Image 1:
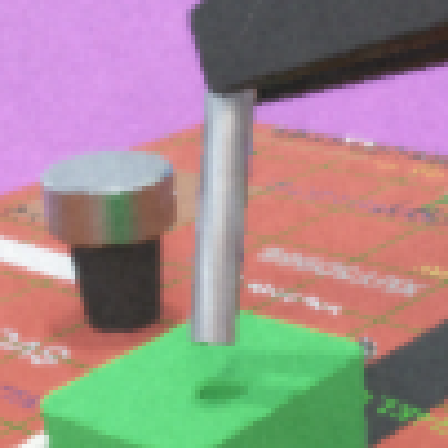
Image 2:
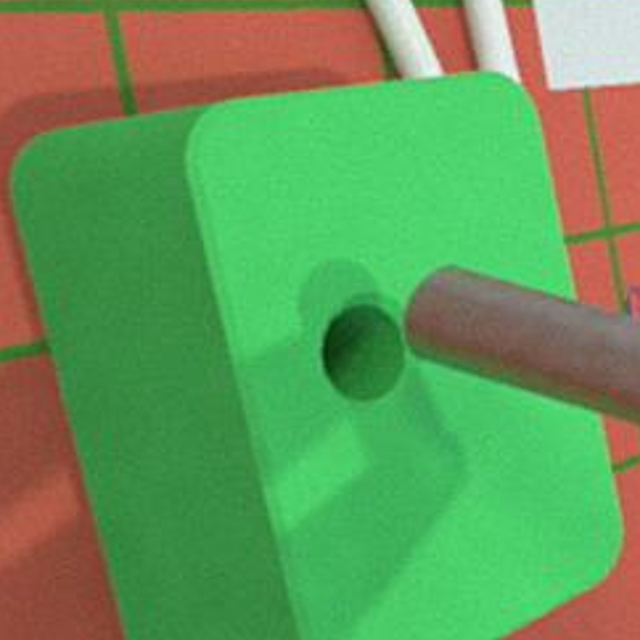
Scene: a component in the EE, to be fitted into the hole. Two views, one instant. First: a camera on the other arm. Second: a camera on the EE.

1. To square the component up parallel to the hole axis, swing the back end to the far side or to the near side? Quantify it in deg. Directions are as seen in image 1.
near side, 19°
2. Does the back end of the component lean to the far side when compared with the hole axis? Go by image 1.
yes
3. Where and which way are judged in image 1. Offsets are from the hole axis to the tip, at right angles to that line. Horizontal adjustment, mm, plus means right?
1.3 mm
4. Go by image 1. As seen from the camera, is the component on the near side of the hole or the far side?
near
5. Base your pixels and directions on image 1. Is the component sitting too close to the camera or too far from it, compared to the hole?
Too close
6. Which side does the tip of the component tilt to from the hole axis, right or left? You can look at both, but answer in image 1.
left
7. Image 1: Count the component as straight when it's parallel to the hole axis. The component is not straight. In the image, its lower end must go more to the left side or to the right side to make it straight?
right
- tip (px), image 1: (211, 344)
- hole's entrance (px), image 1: (221, 387)
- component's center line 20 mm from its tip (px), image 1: (219, 241)
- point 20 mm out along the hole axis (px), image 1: (214, 296)
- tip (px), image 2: (433, 310)
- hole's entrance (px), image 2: (372, 352)
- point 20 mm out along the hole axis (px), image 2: (521, 341)
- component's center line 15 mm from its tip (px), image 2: (565, 349)
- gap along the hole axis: 11.7 mm
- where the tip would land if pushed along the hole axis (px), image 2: (348, 318)
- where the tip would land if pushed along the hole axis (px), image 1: (216, 397)
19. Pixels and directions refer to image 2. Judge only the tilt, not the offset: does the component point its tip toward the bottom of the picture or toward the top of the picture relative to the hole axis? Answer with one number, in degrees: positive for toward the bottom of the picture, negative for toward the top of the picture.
-19
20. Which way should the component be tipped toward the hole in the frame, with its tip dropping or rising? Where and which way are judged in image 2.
dropping
